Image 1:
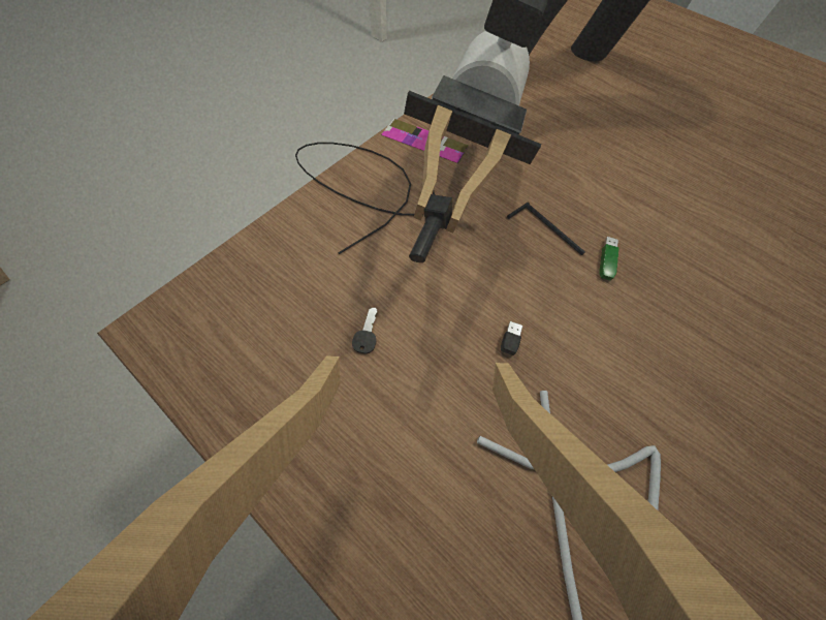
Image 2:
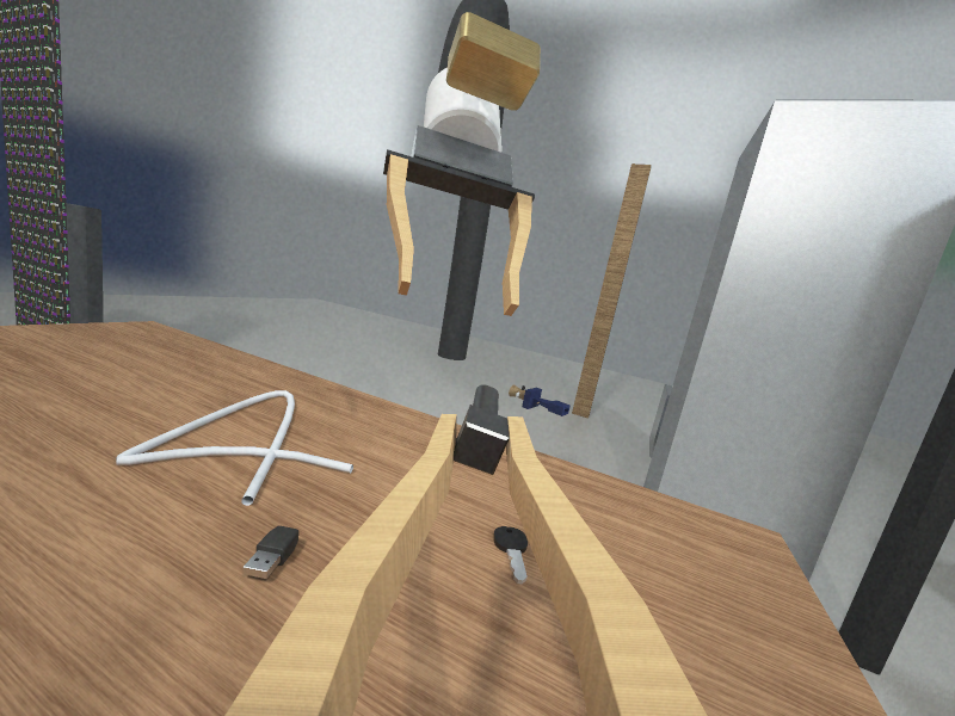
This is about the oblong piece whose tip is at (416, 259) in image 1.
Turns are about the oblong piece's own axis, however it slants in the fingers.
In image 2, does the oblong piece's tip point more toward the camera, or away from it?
away
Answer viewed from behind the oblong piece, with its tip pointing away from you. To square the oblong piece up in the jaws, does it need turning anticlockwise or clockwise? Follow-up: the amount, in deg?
anticlockwise, 18°
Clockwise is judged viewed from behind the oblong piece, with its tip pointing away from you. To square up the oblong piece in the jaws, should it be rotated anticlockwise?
yes
